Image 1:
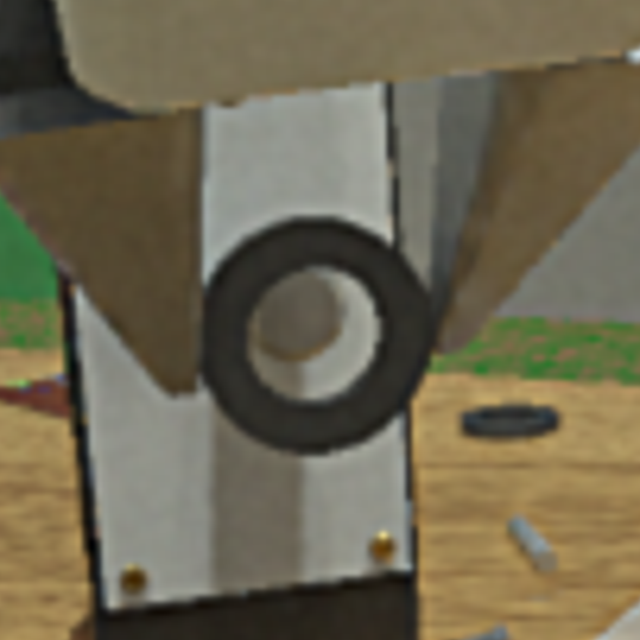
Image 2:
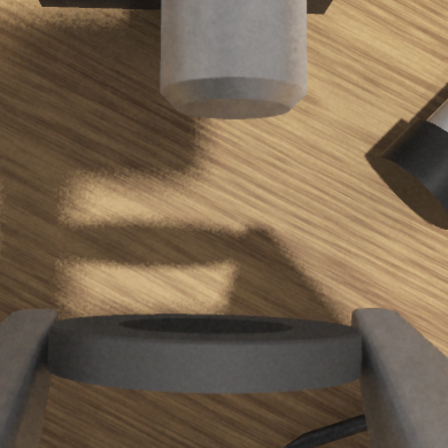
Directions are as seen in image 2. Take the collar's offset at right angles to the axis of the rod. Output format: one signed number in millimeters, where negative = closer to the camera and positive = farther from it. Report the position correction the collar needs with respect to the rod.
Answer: 1.2

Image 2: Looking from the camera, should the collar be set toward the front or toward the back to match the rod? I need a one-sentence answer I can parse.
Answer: It should be set toward the back.

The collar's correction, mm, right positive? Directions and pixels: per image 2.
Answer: 3.1 mm
